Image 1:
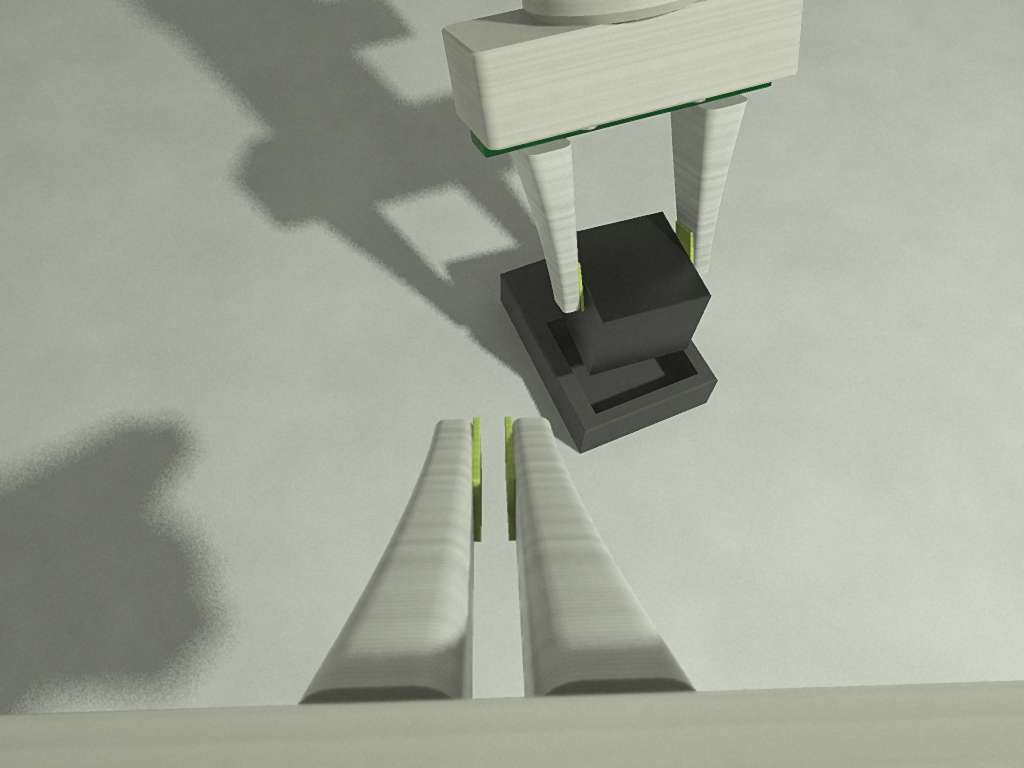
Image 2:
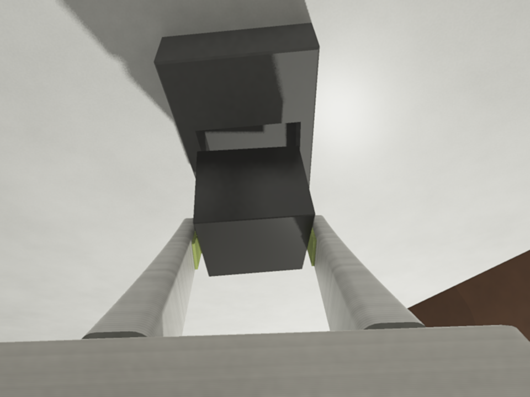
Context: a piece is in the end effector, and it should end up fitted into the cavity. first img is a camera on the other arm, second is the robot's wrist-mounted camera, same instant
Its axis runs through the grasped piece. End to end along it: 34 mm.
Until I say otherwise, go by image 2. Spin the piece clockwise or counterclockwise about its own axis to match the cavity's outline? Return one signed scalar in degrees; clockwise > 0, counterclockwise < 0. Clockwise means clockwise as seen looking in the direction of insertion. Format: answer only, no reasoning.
-5

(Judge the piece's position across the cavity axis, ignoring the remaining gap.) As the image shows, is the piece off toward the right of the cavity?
No

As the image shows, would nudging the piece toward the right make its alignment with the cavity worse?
No

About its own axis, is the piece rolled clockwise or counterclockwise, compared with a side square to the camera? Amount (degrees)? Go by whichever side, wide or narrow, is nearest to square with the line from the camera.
Clockwise, 2 deg

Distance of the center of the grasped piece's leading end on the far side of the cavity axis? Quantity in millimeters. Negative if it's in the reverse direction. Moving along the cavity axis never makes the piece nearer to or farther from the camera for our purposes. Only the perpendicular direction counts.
-3.9

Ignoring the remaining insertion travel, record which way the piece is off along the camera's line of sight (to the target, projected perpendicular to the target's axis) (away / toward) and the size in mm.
Toward, 3.9 mm

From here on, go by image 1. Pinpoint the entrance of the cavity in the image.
[620, 347]

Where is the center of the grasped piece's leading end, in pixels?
[617, 320]

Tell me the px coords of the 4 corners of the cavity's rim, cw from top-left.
[546, 323], [643, 287], [698, 373], [595, 414]

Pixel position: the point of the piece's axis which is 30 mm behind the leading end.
[632, 271]

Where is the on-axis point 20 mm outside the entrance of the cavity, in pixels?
[628, 320]

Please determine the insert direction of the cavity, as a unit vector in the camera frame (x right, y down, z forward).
[-0.01, 0.49, 0.87]

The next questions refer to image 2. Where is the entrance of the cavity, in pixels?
[252, 163]

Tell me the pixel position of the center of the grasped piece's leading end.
[249, 181]

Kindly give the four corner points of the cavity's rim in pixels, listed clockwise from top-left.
[195, 130], [300, 121], [298, 190], [215, 196]

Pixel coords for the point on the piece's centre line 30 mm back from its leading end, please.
[254, 240]

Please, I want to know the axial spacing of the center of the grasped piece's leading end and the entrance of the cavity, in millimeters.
15.0 mm

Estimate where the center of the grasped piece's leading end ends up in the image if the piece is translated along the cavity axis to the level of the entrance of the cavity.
[248, 158]

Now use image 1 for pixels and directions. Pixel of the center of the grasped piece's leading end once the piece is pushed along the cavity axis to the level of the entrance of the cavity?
[613, 341]

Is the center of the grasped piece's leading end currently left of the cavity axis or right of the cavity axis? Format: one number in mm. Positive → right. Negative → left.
-3.7
